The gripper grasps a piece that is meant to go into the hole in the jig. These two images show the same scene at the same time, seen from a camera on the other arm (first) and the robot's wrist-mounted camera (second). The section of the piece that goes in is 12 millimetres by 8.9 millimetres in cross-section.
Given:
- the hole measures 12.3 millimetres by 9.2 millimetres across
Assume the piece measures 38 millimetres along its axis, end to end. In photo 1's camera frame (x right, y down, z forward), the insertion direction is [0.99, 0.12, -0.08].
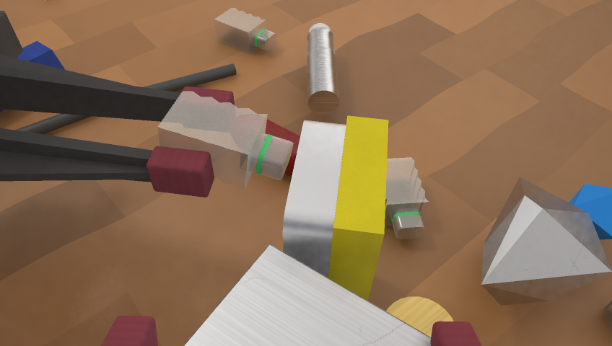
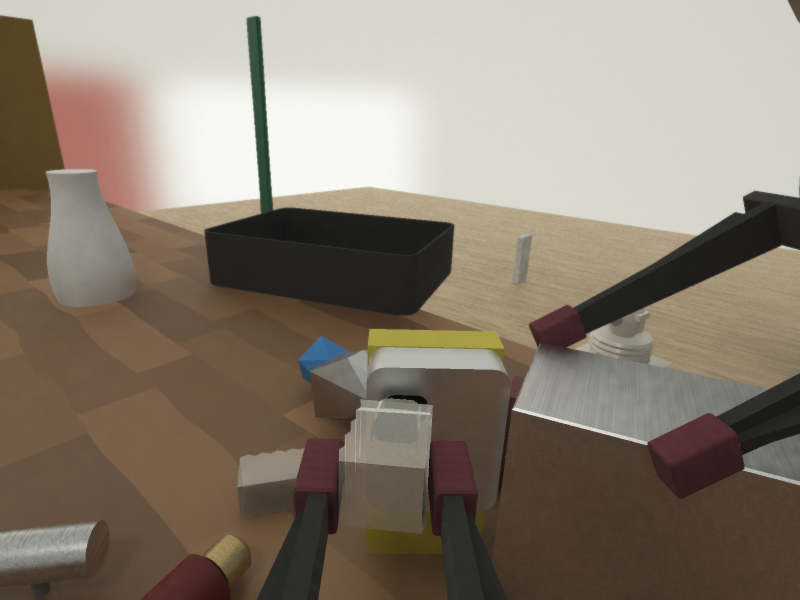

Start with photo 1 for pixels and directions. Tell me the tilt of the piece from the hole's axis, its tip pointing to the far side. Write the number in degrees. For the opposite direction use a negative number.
1
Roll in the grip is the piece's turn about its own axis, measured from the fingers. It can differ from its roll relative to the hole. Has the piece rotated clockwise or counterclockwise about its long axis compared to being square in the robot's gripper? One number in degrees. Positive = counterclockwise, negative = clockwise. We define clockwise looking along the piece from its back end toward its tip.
0
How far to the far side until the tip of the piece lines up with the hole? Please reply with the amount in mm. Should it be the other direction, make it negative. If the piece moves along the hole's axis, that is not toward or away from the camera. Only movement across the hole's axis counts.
-0.3
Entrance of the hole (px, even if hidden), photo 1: [299, 170]
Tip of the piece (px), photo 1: [287, 161]
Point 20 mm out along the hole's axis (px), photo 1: [235, 162]
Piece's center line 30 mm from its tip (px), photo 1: [194, 132]
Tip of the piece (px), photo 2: [399, 413]
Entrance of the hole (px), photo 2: [405, 409]
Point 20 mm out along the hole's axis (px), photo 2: [407, 455]
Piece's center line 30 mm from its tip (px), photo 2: [385, 475]
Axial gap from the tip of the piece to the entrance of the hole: 4.0 mm
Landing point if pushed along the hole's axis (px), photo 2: [399, 405]
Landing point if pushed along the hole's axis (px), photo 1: [300, 162]
